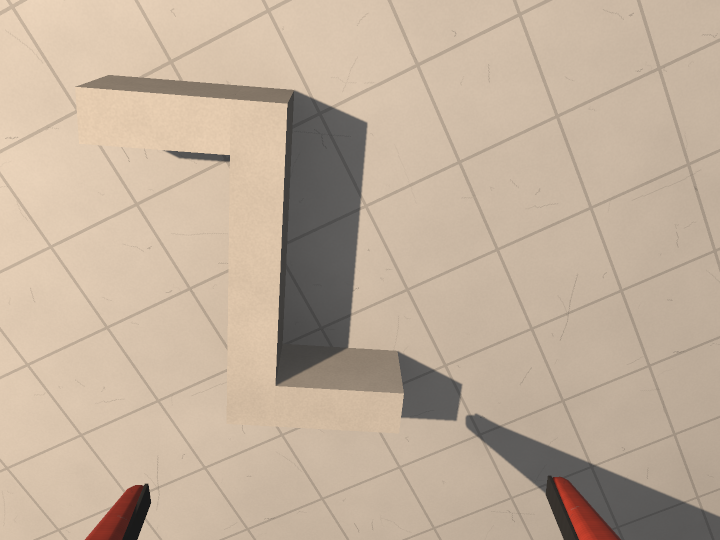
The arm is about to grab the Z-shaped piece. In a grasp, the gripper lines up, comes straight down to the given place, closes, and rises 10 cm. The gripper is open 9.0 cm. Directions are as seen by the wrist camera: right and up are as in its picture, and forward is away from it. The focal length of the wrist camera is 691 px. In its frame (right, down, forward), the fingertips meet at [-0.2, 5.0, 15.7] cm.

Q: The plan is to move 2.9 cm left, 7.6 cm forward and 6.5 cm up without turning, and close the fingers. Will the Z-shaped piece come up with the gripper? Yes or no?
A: Yes
